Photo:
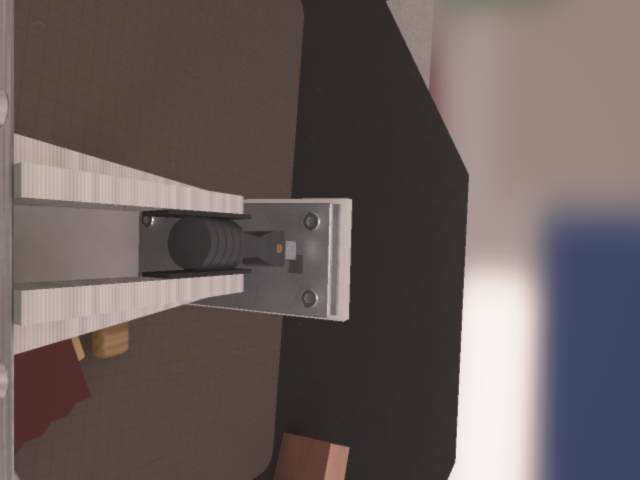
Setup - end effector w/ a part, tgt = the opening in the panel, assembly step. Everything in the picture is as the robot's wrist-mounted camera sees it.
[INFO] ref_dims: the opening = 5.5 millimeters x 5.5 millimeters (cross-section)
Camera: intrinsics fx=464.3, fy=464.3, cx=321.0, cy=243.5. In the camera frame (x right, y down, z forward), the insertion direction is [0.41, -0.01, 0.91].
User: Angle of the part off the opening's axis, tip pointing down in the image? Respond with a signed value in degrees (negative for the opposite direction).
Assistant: 4
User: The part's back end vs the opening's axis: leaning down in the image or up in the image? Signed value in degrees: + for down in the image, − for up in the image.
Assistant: -4
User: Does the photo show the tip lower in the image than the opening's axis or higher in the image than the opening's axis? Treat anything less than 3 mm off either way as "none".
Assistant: Higher
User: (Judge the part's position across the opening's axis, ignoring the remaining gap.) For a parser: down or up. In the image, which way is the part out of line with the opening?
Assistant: up
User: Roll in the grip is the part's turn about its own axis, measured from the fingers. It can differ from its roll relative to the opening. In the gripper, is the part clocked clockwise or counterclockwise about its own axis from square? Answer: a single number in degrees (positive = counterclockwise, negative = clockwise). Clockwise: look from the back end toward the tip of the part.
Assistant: 0
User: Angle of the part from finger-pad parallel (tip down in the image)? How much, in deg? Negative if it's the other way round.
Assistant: 3
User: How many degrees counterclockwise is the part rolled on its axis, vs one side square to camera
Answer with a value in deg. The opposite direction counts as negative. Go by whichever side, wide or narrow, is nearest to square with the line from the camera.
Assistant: 4
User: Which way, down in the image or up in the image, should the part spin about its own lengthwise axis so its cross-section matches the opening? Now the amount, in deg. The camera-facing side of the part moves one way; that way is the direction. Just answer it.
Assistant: Down, 2°
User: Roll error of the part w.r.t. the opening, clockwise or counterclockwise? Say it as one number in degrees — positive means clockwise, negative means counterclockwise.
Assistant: -2
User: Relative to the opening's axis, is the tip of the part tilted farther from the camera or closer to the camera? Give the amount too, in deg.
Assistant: Closer, 1°
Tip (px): (288, 250)
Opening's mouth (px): (294, 264)
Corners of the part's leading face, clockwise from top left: (281, 241), (296, 241), (296, 259), (280, 259)
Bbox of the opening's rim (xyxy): [286, 254, 303, 274]
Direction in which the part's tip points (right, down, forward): [0.44, 0.05, 0.90]
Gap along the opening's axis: 3.8 mm
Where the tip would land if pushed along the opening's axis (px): (294, 250)
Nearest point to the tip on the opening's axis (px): (288, 264)
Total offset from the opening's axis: 4.1 mm
